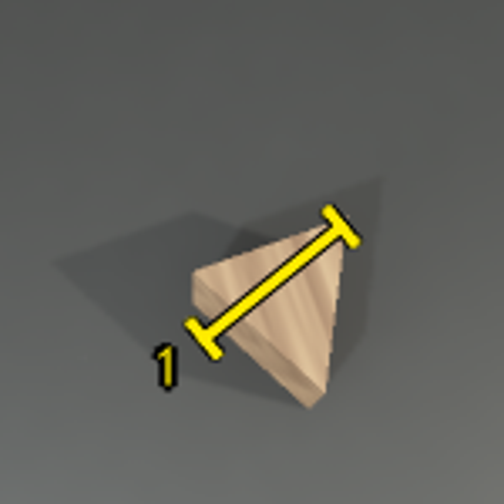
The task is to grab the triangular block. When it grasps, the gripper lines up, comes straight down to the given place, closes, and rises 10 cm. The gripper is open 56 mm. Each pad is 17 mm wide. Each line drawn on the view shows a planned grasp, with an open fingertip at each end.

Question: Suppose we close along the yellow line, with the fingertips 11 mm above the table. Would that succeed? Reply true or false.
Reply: true
